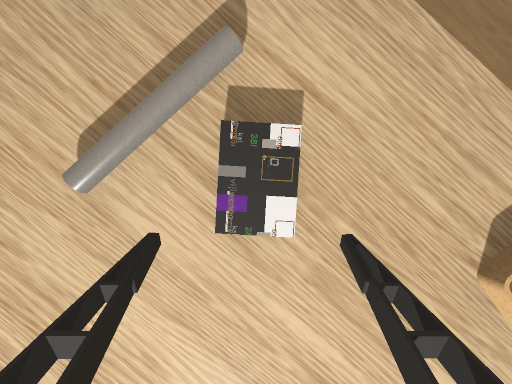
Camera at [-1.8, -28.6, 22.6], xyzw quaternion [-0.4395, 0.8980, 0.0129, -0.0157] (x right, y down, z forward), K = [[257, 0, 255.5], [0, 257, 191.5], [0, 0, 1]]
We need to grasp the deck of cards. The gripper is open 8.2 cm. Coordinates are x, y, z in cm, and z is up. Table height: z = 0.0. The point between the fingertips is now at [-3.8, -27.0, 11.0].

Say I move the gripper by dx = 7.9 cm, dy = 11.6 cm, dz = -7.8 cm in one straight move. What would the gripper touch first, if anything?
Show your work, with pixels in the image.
Path of the gripper's tip: [251, 239] to [65, 228]
Height above the table: 11.0 cm to 3.2 cm
Nothing is in the way.
Answer: Nothing

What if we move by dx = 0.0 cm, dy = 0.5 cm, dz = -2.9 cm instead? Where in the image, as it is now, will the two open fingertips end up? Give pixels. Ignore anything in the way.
[171, 233] and [315, 234]

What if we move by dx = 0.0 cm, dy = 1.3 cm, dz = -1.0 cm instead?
[147, 249] and [313, 250]
